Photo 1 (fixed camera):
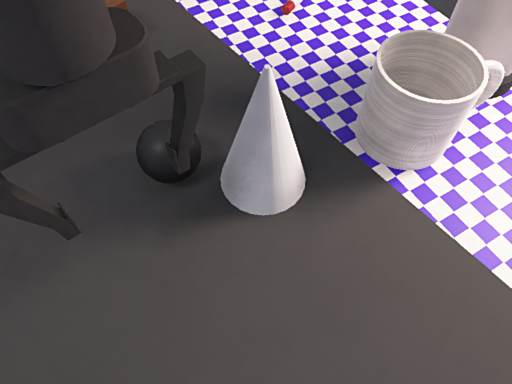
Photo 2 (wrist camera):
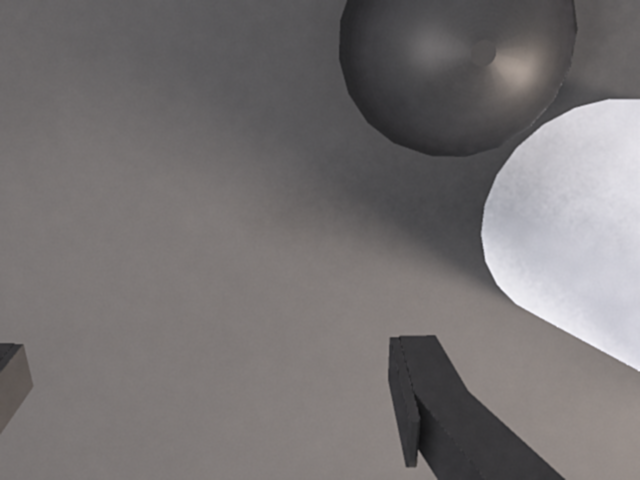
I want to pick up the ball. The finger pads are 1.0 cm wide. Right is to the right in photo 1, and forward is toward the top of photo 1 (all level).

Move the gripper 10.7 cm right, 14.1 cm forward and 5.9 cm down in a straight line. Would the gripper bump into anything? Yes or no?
Yes
